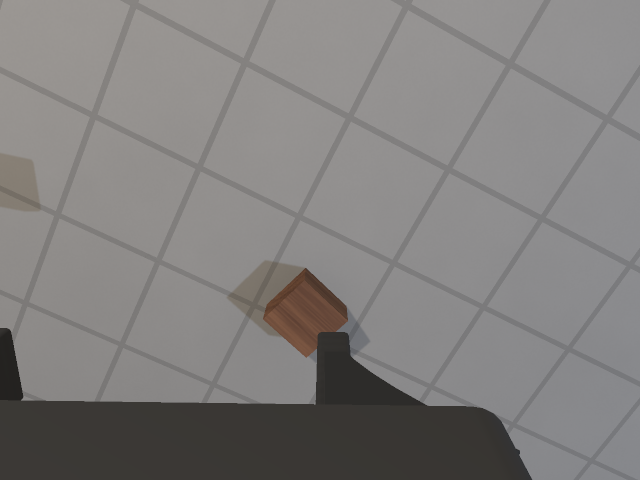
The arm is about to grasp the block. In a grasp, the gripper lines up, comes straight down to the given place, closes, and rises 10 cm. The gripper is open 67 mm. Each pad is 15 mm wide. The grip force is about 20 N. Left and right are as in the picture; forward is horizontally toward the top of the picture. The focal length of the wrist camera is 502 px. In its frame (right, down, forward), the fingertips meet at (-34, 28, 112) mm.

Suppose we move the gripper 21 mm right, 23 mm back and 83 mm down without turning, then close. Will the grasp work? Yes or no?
Yes

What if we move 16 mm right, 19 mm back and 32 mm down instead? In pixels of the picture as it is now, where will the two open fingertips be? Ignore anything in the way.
(146, 363) and (371, 366)

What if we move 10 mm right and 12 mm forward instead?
(55, 315) and (363, 319)

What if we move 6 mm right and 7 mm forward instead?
(41, 334) and (346, 338)
